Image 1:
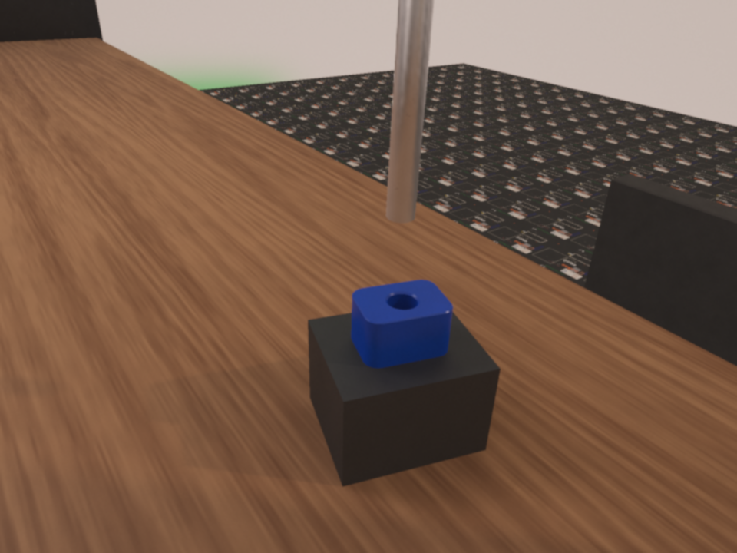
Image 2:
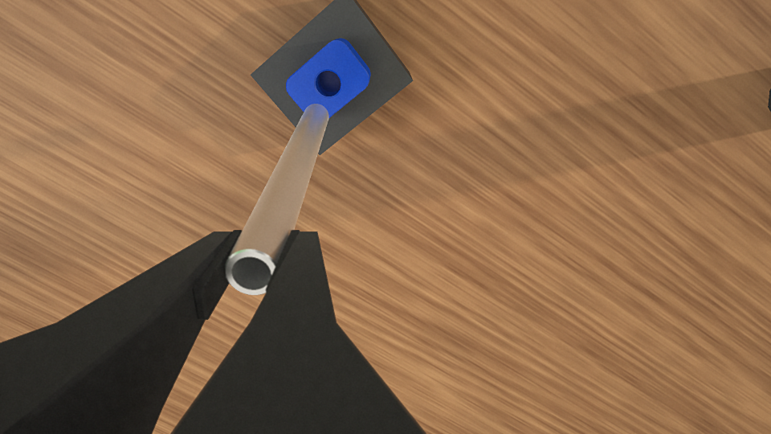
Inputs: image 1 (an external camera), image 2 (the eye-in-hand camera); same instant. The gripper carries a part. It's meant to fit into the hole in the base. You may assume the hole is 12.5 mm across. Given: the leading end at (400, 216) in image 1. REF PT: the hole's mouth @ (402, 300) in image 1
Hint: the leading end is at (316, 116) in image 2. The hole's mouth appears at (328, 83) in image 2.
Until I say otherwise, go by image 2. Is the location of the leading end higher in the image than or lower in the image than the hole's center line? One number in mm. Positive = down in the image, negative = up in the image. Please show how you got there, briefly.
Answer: Leading end at (316, 116), hole at (328, 83)
Gap along the axis ≈ 40.6 mm
Pushed straight in, it lands at (327, 100)
Its miss has a component of 16.8 px down in the image
Scale that way ≈ 2.06 px/mm
Offset = 16.8 / 2.06 = 8.2 mm
=> 8.2
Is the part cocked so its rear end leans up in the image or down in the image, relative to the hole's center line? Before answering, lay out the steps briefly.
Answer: Leading end at (316, 116)
50 mm back along its center line: (300, 153)
If it were straight, that would be at (296, 145)
The difference has a component of 8.7 px down in the image
At about 2.98 px/mm, that's 8.7 / 2.98 = 2.9 mm
Its rear end leans asin(2.9 / 50) = 3° that way, so its leading end points up in the image
=> Down
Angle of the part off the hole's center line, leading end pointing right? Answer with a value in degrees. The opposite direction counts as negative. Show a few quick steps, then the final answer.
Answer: Leading end at (316, 116)
50 mm back along its center line: (300, 153)
If it were straight, that would be at (296, 145)
The difference has a component of 3.9 px right
At about 3.04 px/mm, that's 3.9 / 3.04 = 1.3 mm
Its rear end leans asin(1.3 / 50) = 1° that way, so its leading end points left
=> -1
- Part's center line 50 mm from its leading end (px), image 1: (410, 74)
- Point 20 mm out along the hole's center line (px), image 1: (405, 257)
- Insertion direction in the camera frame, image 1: [-0.03, 0.87, 0.49]
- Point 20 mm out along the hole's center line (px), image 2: (323, 89)
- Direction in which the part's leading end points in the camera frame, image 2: [-0.03, -0.44, 0.90]
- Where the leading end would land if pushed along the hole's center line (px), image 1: (394, 310)
